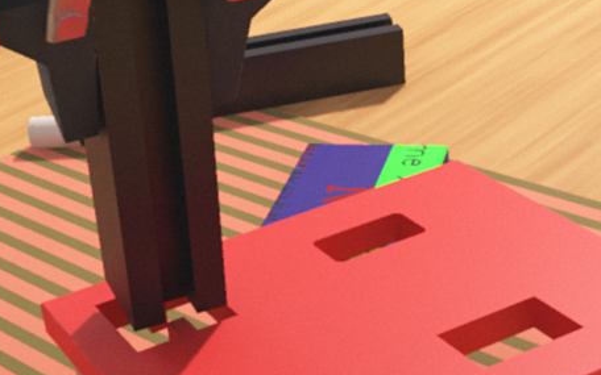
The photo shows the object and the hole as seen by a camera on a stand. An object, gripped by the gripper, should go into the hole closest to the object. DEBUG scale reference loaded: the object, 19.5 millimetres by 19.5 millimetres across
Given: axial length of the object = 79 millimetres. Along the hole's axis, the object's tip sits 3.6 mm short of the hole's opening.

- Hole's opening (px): (165, 310)
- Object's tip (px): (165, 292)
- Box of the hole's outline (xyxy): [98, 273, 232, 350]
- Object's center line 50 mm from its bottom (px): (139, 67)
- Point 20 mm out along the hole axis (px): (150, 222)
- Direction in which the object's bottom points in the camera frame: [0.06, 0.77, 0.63]
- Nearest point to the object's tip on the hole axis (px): (162, 294)
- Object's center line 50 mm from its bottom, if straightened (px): (126, 56)
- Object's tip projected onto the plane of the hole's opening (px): (167, 307)
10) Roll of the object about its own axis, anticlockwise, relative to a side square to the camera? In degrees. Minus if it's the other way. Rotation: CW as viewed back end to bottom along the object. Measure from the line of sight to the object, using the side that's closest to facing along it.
16
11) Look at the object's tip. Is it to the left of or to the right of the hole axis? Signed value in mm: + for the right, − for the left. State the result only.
1
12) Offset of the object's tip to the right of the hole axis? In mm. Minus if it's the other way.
1
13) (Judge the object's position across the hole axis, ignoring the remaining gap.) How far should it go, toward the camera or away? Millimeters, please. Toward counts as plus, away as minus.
+1 mm
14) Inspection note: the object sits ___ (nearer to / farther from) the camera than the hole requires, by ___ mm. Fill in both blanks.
Farther from, 1 mm
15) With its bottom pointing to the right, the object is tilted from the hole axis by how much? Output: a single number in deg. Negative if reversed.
-2
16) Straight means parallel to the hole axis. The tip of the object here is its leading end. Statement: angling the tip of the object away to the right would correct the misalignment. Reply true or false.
true
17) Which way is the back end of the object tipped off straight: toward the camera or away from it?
The back end is tipped toward the camera.
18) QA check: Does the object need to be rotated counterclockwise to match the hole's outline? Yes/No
Yes
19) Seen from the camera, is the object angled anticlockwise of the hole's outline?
No
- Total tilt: 7°
